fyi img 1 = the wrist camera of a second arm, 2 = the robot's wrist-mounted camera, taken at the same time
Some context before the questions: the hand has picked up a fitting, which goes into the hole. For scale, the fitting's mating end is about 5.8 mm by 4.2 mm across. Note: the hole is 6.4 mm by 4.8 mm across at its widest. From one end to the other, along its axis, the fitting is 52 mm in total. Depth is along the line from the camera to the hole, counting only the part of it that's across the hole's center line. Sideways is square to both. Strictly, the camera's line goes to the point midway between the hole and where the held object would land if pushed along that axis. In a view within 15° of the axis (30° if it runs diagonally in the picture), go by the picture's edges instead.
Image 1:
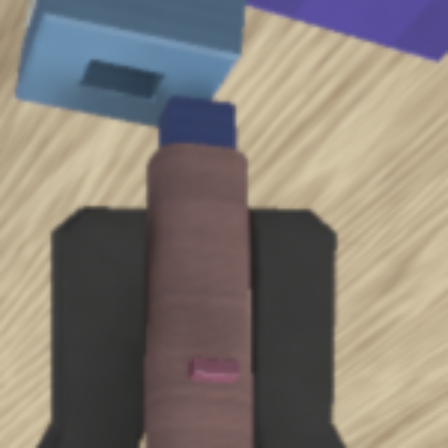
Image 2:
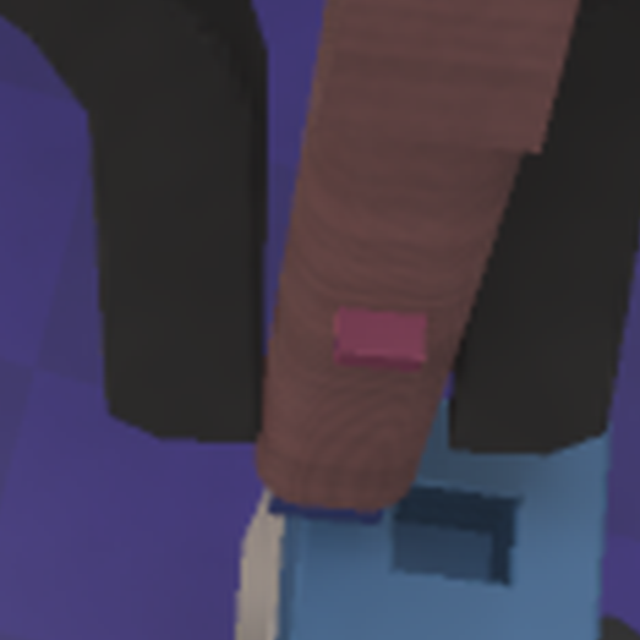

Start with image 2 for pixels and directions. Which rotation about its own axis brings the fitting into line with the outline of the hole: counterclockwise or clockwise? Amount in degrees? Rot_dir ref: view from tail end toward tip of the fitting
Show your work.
Across its tip, its midline runs from (270, 478) to (382, 489)
Matched to the hole, that would run from (270, 478) to (382, 489)
So it's rolled about 0°
Answer: 0 degrees
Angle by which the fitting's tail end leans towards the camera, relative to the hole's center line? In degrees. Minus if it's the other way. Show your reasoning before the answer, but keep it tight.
If it were straight, the fitting would be seen about 26° from end-on
It's seen about 24° from end-on
Its tail end leans 26 - 24 = 2° closer to the camera, so its tip points farther from the camera
Answer: 2
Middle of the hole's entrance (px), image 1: (121, 81)
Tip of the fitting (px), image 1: (196, 109)
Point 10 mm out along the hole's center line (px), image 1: (108, 188)
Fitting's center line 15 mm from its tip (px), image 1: (197, 272)
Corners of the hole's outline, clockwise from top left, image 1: (91, 60), (165, 75), (151, 101), (79, 86)
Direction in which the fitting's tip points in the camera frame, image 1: [0.03, -0.95, 0.31]
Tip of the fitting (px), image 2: (326, 483)
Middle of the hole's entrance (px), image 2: (455, 531)
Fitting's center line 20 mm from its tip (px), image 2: (372, 296)
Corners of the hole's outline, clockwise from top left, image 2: (398, 480), (517, 496), (511, 583), (392, 566)
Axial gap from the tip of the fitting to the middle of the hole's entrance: 0.4 mm
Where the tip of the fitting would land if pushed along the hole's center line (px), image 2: (324, 487)
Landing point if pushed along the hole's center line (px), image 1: (197, 105)
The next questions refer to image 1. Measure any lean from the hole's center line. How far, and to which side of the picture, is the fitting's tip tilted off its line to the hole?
5° to the left
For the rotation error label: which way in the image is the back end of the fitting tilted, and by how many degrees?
Right, 5°
